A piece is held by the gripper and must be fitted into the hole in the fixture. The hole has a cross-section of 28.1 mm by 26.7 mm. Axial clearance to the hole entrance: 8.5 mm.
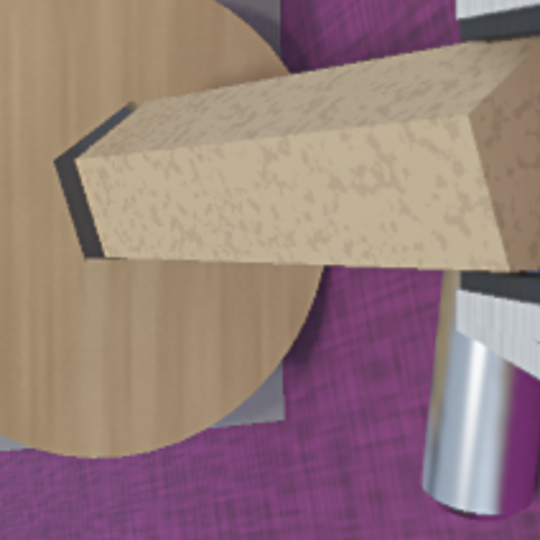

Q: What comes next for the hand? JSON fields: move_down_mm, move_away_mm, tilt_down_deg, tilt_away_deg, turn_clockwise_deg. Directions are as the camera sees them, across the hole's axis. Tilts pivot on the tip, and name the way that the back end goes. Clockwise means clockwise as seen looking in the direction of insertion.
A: {"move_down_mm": 0.3, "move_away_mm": 0.8, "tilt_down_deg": 3, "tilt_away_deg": -7, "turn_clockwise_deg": 0}
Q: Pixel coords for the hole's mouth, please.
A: [133, 187]
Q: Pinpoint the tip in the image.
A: [148, 186]
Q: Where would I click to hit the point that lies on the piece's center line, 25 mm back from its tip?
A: [235, 180]
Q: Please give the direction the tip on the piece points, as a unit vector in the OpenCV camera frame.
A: [-0.55, 0.06, 0.84]
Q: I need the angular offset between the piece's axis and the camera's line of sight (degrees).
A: 30
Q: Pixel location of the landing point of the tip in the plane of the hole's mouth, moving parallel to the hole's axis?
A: [128, 185]
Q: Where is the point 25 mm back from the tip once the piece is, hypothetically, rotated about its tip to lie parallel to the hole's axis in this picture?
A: [216, 187]
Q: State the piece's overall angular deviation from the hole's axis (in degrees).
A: 8
